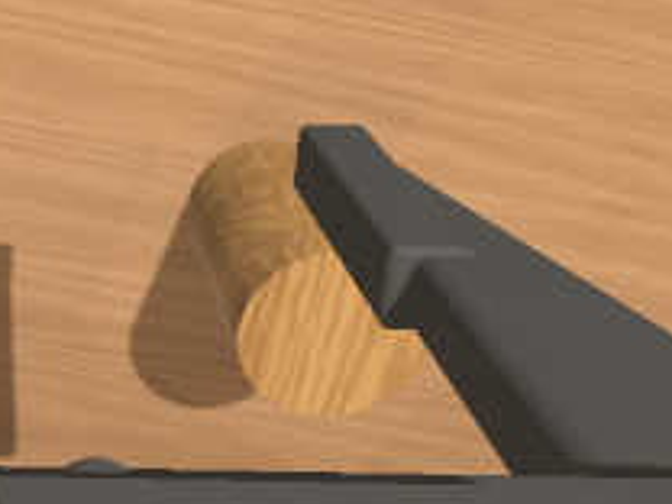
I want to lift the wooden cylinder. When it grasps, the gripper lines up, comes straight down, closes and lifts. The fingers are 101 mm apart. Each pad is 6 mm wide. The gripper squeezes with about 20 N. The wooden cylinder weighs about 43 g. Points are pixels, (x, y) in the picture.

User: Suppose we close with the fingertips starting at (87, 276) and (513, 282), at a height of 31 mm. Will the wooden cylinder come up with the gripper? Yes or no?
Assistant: Yes
